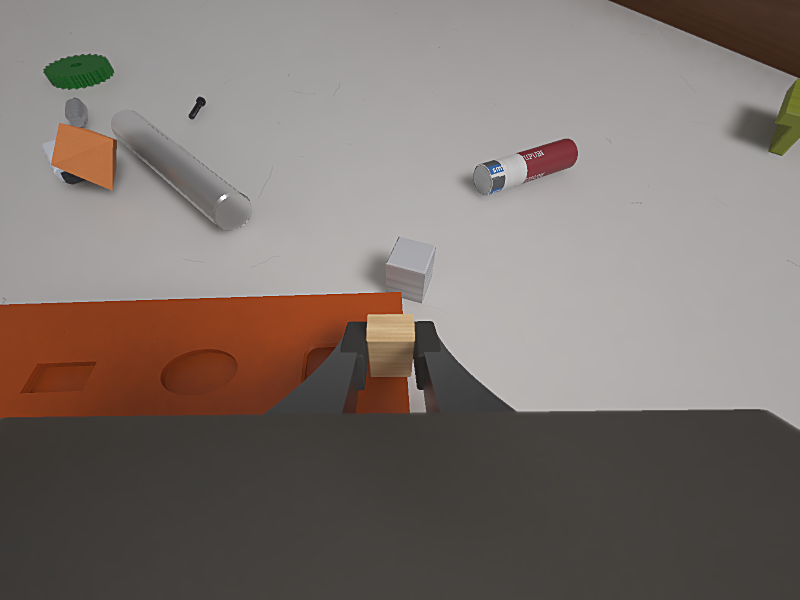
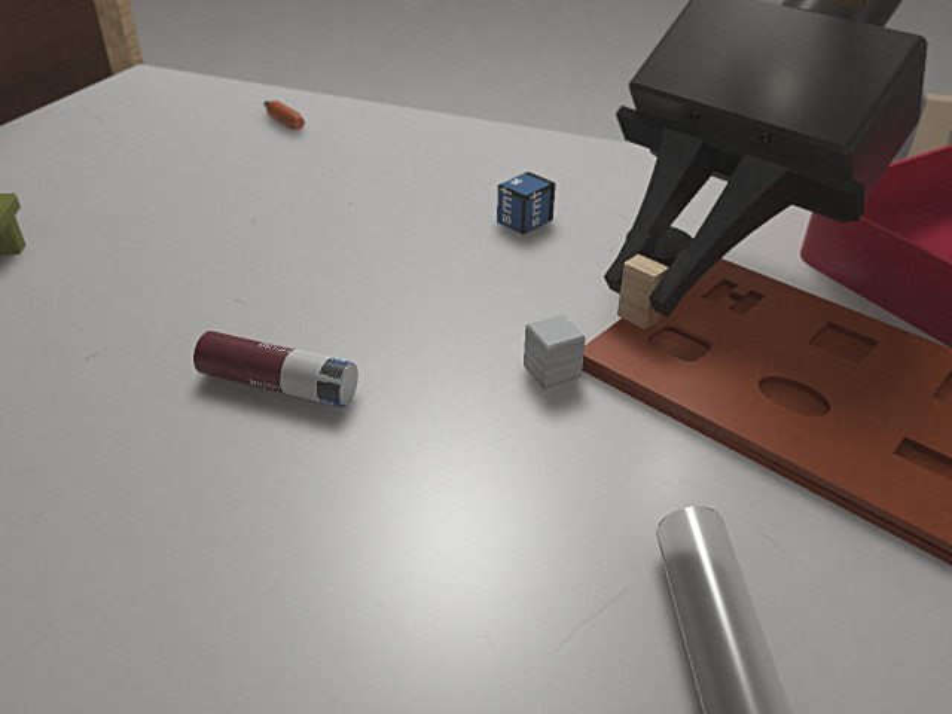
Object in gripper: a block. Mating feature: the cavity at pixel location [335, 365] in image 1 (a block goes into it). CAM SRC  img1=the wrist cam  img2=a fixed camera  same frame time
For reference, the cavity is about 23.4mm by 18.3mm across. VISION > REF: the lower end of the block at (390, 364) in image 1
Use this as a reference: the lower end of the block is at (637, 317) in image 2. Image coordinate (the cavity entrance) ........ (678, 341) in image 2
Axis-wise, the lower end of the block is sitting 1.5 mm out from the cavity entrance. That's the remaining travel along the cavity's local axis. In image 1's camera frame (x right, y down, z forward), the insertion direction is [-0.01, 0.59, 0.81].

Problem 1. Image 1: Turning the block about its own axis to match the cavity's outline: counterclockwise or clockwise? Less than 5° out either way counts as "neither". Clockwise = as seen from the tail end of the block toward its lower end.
neither
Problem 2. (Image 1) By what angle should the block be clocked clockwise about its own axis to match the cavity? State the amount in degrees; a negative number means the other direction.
-2
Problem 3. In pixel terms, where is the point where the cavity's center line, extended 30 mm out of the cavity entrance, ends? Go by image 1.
(323, 324)
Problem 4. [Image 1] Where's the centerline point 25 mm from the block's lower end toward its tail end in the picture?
(390, 330)
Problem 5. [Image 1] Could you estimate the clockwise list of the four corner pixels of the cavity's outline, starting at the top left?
(307, 346), (365, 344), (365, 386), (302, 389)
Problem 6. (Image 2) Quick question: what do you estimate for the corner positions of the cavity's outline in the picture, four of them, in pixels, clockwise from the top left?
(643, 339), (666, 321), (713, 343), (691, 362)
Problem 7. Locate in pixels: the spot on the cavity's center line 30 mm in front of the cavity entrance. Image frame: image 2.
(690, 282)
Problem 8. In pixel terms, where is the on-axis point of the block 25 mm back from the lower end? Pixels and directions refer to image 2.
(645, 269)
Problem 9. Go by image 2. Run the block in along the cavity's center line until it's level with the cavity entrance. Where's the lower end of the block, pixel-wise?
(637, 320)
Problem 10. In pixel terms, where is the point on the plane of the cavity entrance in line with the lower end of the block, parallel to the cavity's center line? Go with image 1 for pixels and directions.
(390, 366)
